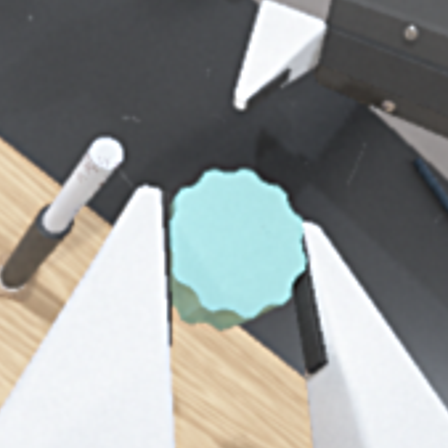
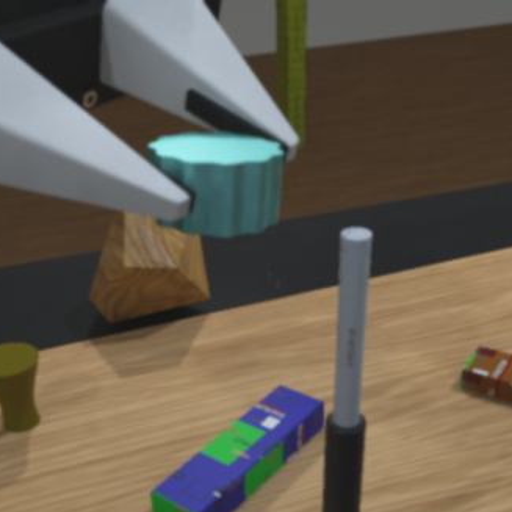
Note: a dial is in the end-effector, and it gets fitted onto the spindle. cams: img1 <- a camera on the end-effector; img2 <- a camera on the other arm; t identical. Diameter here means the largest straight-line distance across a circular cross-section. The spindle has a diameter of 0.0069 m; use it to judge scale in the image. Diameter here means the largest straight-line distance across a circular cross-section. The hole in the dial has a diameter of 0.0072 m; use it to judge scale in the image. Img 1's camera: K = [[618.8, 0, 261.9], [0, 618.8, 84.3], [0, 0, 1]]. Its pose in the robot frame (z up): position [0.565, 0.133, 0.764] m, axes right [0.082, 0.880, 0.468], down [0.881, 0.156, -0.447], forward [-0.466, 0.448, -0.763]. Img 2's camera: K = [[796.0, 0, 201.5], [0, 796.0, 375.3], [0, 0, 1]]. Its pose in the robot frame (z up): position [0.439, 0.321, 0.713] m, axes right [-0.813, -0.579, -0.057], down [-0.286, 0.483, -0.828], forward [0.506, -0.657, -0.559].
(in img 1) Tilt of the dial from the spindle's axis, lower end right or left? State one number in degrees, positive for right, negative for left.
7
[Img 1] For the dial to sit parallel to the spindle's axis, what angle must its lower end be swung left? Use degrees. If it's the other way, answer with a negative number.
7
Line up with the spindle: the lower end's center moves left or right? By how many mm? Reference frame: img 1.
Left, 23.6 mm
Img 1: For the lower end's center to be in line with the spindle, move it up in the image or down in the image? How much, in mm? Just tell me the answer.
Up, 22.1 mm
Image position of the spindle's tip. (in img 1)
(106, 153)
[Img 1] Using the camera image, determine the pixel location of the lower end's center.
(215, 258)
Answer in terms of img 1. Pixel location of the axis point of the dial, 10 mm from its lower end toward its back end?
(230, 245)
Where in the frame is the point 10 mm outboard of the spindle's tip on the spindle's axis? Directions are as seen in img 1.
(120, 135)
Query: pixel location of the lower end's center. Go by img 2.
(213, 215)
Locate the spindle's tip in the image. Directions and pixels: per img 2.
(356, 233)
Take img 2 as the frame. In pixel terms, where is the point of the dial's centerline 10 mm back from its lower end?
(215, 170)
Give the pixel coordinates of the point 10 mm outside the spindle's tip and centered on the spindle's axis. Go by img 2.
(358, 191)
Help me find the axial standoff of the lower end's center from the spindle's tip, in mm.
7.7 mm
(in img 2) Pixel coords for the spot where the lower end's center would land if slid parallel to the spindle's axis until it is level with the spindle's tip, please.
(215, 247)
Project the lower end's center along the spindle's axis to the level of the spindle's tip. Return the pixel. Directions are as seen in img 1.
(200, 267)
